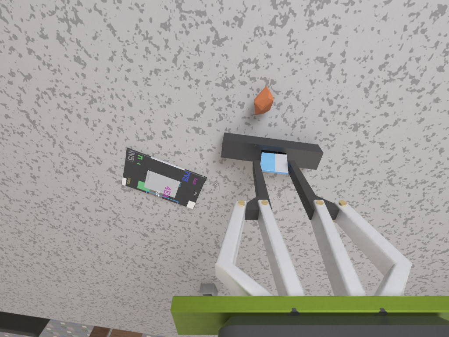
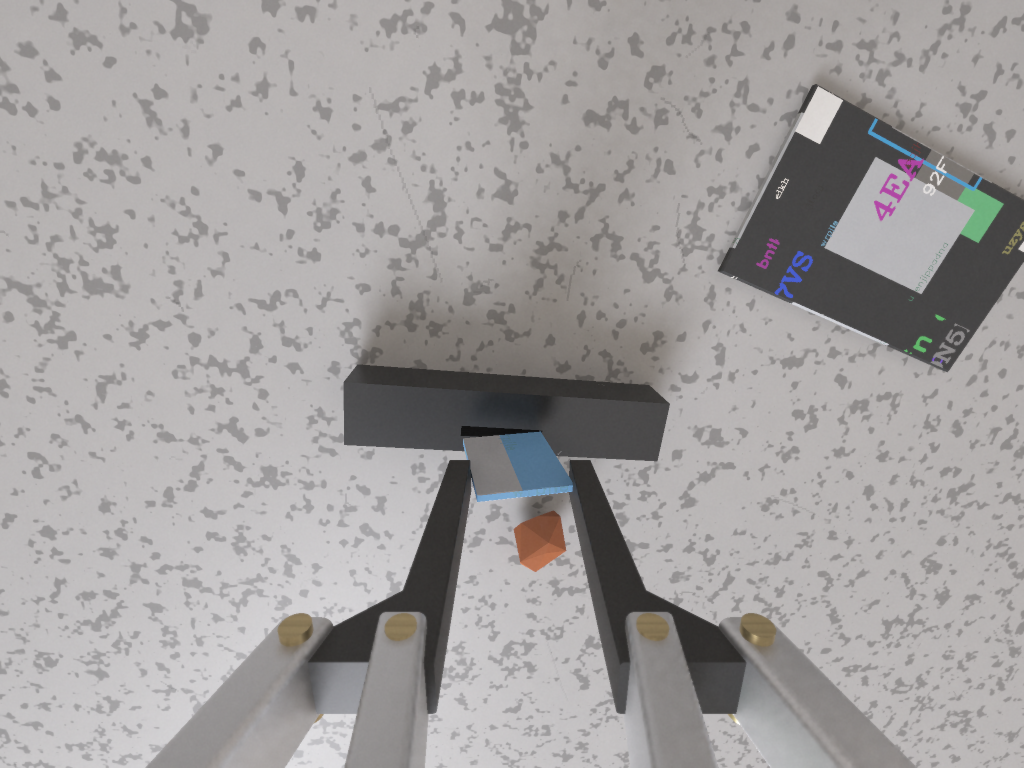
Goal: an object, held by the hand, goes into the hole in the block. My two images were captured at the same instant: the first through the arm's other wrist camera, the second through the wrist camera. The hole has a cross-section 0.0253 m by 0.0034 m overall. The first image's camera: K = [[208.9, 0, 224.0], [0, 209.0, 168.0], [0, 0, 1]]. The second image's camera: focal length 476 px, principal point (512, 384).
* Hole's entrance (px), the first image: (273, 152)
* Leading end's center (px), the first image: (274, 154)
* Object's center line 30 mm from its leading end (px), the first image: (273, 170)
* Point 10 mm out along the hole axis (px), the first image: (274, 157)
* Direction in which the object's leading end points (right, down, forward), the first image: [0.20, -0.53, 0.82]
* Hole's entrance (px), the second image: (501, 433)
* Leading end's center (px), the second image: (502, 437)
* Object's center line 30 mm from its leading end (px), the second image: (524, 489)
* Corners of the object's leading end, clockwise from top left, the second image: (462, 438), (540, 431), (540, 437), (463, 444)
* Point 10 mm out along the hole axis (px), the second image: (504, 447)
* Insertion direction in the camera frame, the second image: [-0.08, -0.32, 0.94]
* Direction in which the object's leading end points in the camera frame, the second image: [-0.20, -0.32, 0.93]
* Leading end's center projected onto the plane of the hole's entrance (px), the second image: (501, 433)
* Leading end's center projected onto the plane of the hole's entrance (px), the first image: (273, 152)
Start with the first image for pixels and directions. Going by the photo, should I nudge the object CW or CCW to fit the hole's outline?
Nudge it 6° CW.
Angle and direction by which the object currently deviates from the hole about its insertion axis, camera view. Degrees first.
6° counterclockwise
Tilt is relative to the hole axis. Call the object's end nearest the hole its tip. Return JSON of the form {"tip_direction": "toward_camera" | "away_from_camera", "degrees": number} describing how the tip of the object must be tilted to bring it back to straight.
{"tip_direction": "toward_camera", "degrees": 2}
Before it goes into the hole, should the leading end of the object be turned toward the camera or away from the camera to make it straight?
toward
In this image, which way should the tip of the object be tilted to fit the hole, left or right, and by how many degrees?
Left, 6 degrees
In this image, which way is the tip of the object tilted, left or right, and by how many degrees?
Right, 6 degrees
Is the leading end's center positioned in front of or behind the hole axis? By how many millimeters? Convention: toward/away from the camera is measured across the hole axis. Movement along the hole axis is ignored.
0.0 mm
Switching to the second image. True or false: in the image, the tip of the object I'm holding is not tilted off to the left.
False
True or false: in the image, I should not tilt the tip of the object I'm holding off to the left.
True
